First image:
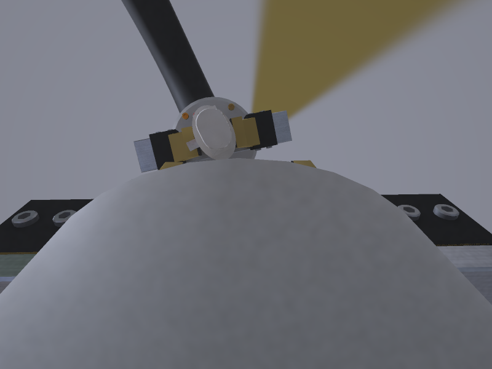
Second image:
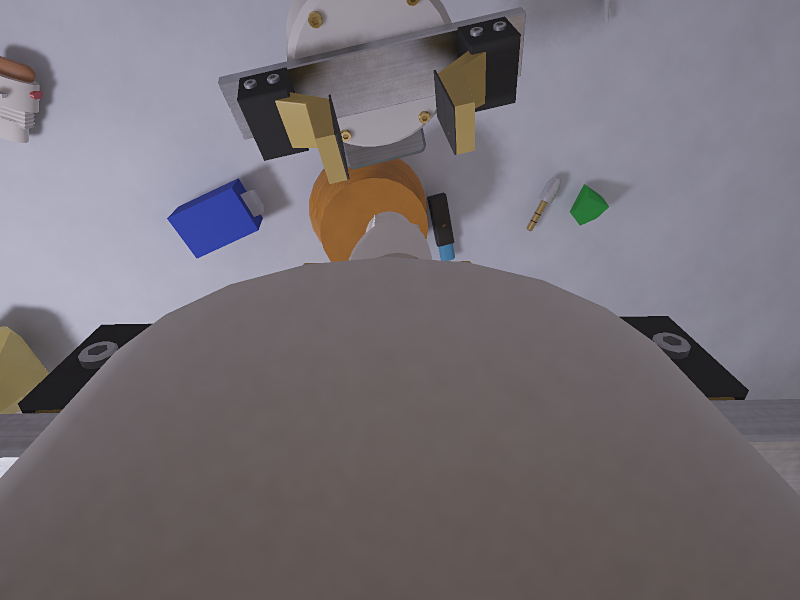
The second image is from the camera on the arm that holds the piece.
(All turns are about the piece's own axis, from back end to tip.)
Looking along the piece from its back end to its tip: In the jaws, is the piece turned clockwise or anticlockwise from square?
Clockwise
